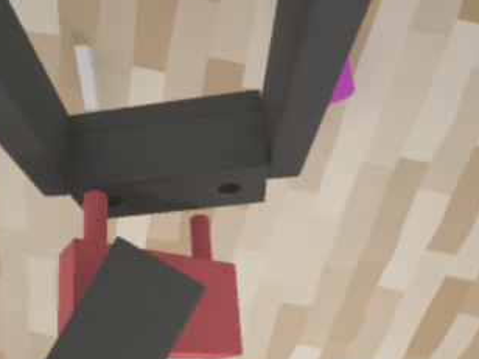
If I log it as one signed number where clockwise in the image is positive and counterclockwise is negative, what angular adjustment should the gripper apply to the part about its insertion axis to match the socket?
-40°
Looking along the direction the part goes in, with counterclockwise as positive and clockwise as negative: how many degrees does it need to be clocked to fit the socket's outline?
40°
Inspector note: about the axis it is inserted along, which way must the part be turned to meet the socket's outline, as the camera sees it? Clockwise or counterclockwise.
counterclockwise
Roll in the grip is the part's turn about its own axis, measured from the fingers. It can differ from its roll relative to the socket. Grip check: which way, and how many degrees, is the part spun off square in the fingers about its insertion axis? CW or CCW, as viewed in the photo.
CW 25°
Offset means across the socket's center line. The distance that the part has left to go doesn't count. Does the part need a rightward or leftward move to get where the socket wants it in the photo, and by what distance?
Rightward, 5.7 mm
